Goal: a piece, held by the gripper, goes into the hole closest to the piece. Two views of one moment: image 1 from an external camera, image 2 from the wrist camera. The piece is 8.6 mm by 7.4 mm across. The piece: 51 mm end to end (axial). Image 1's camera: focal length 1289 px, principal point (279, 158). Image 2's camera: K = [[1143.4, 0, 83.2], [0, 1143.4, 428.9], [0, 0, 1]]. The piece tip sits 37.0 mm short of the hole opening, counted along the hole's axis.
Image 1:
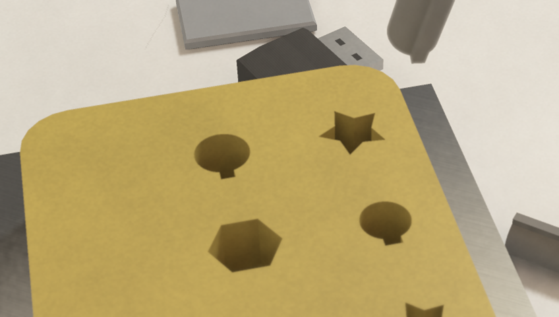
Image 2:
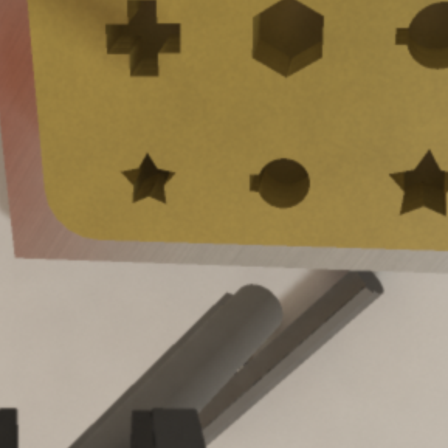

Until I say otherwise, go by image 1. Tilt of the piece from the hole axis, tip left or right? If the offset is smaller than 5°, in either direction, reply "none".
left
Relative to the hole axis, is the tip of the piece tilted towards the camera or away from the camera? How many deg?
19° away
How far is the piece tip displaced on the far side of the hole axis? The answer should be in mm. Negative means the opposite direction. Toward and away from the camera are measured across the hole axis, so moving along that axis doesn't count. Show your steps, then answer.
Image 1: tip at (412, 33), hole at (385, 220)
Image 2: tip at (258, 308), hole at (283, 183)
Let g be the gap along the axis, d the offset away from image 1's camera, and s the offset to the right in image 1
s ≈ 3.3 mm
In image 1 it looks 26.2 mm out along the axis: 0.69 g + 0.72 d - 0.01 s = 26.2
In image 2 it looks 0.4 mm across the axis (right is positive): 1.0 d - 0.1 s = 0.4
Solving: g = 37.3 mm, d = 0.7 mm
=> 0.7
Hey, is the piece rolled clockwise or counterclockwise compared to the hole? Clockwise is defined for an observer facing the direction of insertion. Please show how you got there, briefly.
Across its tip, its midline runs from (387, 34) to (437, 32)
Matched to the hole, that would run from (387, 36) to (437, 30)
So it's rolled about 4° clockwise
=> clockwise
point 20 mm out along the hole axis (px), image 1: (387, 126)
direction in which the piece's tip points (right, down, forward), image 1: [-0.11, 0.45, 0.89]
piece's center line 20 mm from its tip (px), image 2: (183, 385)
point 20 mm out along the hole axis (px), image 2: (271, 234)
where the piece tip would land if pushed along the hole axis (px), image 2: (281, 203)
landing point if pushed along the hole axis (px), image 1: (406, 217)
